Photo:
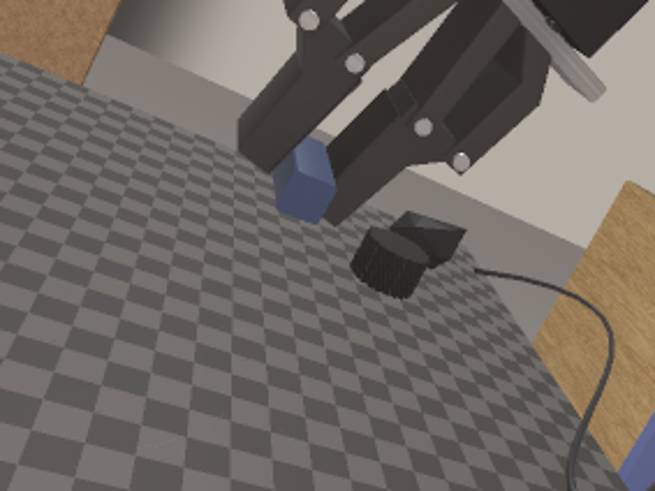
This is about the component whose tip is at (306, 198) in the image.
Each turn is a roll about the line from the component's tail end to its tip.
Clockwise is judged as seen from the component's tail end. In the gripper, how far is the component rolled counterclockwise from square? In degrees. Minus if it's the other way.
-17
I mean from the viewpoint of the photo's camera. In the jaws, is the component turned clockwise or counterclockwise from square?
Counterclockwise
